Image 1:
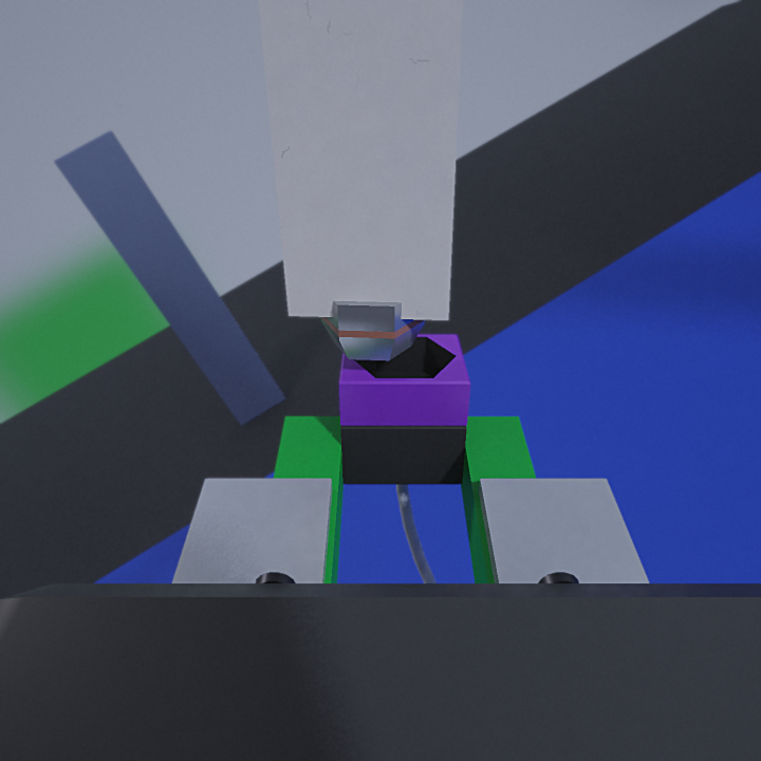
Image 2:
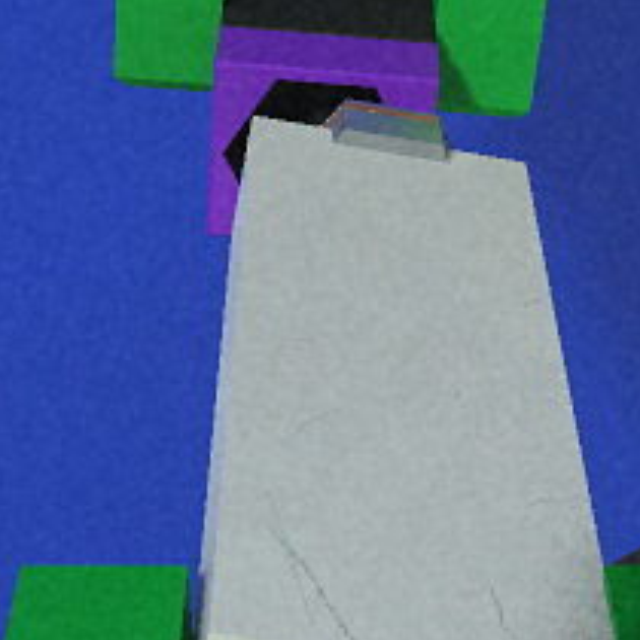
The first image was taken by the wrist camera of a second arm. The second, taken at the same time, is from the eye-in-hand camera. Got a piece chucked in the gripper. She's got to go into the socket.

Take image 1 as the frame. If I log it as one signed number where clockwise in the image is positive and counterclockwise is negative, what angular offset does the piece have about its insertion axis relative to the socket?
6.0°
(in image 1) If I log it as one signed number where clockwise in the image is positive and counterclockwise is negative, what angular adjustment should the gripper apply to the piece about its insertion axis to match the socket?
-6.0°
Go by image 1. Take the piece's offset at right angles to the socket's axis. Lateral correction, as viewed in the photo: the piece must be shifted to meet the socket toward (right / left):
Right
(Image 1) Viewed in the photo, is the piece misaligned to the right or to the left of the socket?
Left
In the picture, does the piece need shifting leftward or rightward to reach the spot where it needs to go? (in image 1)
It needs shifting rightward.
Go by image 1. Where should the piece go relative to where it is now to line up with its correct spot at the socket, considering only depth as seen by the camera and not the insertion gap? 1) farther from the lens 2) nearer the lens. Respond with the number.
1
